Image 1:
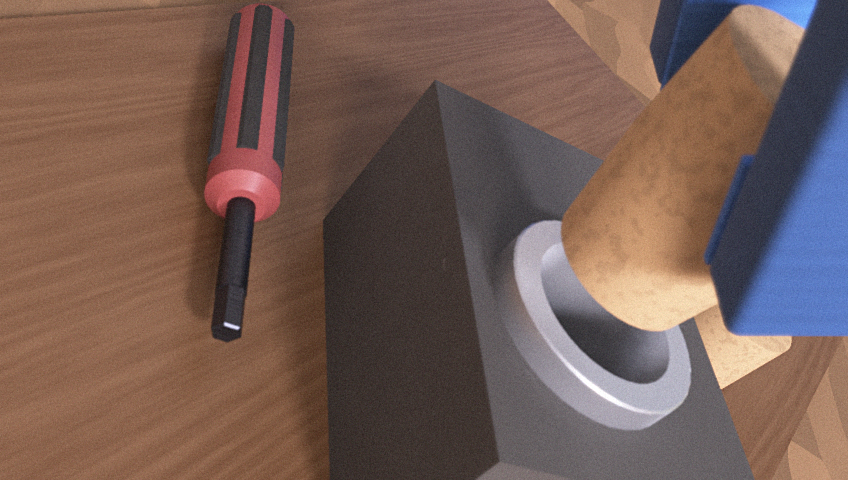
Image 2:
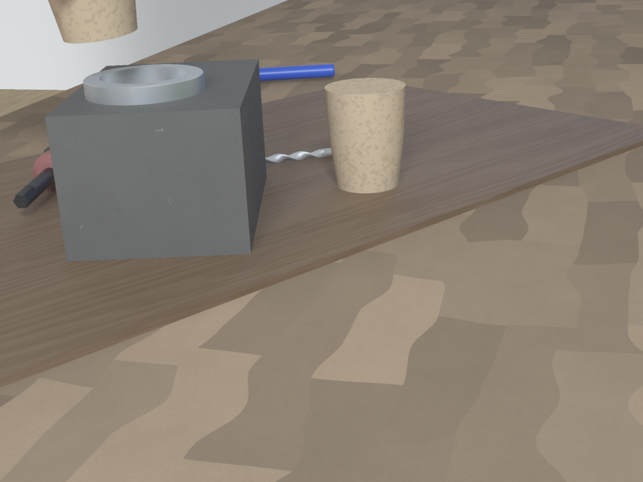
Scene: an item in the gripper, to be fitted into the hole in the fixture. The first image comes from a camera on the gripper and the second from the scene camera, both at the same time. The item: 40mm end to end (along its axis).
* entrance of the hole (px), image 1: (606, 310)
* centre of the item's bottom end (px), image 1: (624, 262)
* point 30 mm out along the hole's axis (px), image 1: (732, 207)
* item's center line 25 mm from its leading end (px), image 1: (738, 165)
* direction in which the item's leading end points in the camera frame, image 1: [-0.49, 0.57, 0.66]
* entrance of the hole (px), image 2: (143, 74)
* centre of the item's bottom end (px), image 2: (100, 34)
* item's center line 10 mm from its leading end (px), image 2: (93, 4)
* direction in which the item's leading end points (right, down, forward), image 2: [0.12, 0.90, 0.41]
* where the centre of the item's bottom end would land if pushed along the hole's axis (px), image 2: (106, 79)
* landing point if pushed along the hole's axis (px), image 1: (562, 315)
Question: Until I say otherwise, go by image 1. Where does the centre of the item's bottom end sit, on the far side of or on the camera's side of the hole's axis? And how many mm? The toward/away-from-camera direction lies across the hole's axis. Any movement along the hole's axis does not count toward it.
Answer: camera's side, 12 mm
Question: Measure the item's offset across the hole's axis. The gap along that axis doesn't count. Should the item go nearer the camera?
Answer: No
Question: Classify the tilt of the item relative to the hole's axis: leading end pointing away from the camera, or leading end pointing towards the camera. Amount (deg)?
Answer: away, 6°
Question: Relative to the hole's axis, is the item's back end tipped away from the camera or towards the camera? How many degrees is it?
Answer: towards, 6°
